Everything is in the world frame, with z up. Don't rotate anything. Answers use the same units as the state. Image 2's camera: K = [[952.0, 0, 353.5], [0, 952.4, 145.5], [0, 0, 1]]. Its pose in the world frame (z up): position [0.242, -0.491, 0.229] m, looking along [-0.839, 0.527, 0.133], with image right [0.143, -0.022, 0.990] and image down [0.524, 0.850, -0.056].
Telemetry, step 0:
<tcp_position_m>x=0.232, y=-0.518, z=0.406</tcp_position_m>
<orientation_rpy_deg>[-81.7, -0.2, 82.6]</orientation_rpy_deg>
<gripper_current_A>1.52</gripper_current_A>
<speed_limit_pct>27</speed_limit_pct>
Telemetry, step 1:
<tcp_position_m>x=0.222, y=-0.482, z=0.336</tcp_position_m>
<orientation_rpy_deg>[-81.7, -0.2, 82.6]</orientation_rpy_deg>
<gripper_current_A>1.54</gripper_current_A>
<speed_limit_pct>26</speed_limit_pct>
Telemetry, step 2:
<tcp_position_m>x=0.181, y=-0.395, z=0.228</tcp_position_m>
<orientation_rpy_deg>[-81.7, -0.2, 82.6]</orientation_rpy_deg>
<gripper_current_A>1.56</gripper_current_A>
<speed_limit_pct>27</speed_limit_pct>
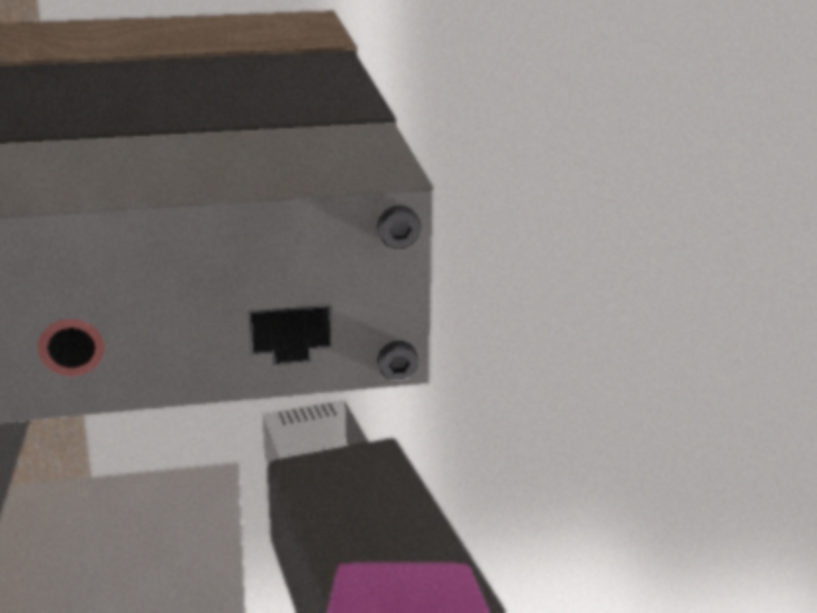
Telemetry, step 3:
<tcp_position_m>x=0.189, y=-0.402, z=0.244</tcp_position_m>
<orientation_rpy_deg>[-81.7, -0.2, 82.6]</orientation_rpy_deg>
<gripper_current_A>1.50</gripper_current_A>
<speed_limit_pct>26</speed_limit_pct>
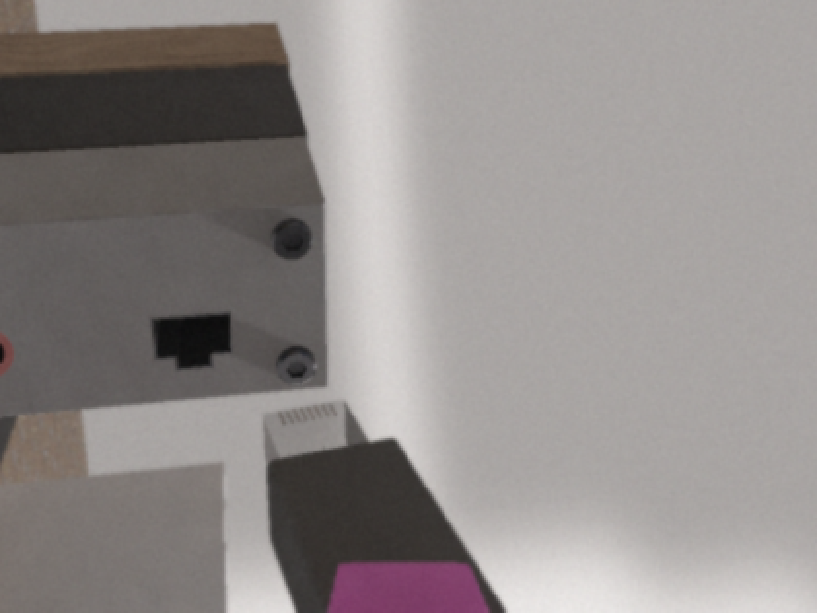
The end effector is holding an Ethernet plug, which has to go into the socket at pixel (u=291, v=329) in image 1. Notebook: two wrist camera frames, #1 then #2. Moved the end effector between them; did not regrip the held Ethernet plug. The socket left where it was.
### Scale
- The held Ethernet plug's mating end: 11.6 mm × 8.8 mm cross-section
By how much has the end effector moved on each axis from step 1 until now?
x=-0.033, y=0.080, z=-0.092
